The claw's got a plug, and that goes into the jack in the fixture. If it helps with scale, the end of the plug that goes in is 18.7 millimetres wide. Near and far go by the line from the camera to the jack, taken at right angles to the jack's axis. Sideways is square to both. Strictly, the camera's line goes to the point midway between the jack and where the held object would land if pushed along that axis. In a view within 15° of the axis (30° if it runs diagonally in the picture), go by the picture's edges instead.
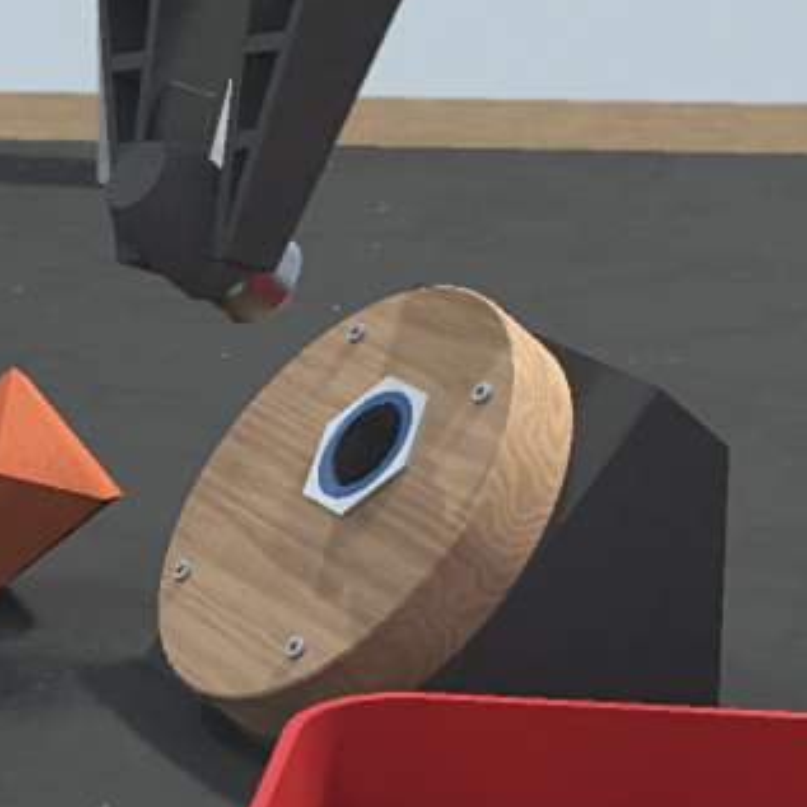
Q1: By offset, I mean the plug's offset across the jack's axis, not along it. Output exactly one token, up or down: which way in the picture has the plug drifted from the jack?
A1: up
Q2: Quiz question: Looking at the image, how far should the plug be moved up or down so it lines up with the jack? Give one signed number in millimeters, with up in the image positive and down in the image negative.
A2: -11.8 mm
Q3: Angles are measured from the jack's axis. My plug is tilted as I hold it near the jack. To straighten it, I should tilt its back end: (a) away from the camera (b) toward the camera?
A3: a
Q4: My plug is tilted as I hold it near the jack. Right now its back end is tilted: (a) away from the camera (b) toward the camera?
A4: b
